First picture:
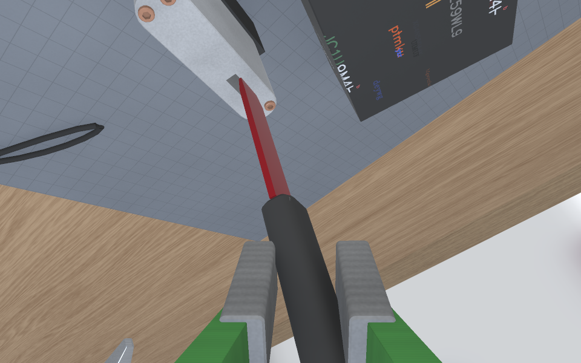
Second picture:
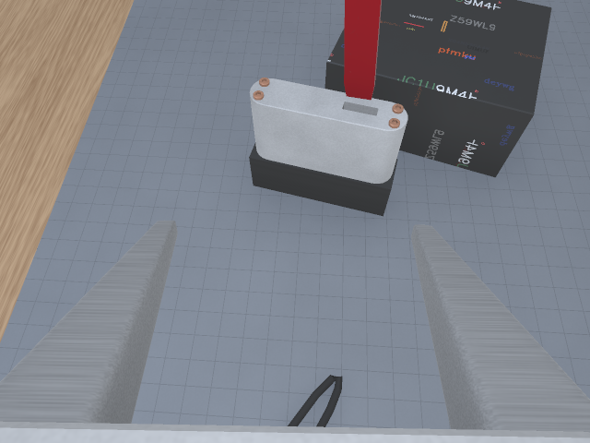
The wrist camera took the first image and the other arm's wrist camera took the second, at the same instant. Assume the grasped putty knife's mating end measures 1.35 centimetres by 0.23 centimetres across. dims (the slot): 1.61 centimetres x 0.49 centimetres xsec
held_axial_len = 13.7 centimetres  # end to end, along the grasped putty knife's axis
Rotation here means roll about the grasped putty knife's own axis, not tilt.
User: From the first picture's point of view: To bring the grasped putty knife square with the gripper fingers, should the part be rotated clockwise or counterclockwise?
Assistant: Clockwise
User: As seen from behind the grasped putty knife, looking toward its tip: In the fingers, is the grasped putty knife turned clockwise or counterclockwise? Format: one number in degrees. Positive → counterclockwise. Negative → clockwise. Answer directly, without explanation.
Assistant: 26
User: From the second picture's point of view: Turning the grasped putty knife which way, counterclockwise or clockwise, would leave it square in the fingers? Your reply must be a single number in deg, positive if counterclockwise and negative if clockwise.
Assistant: -26
